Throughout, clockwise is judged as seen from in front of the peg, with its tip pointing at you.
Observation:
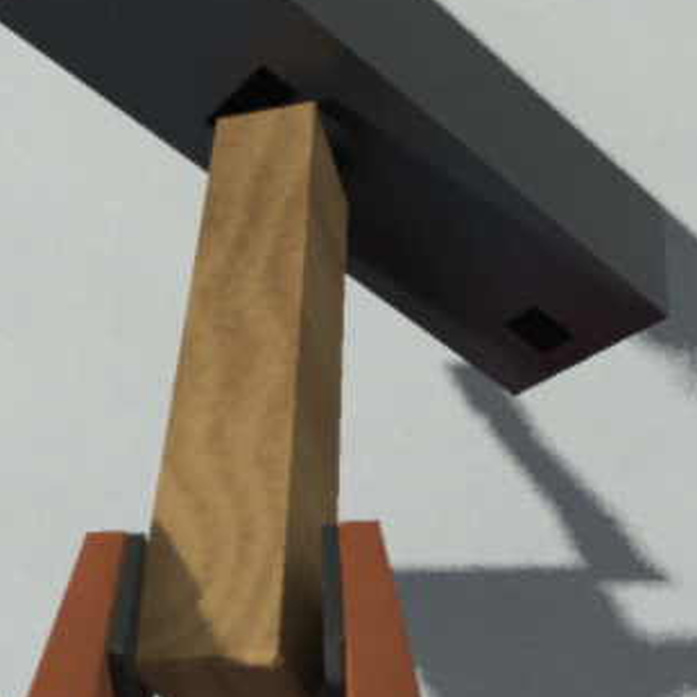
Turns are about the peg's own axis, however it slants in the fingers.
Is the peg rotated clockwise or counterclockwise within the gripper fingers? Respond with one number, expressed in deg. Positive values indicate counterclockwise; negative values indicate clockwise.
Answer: -14
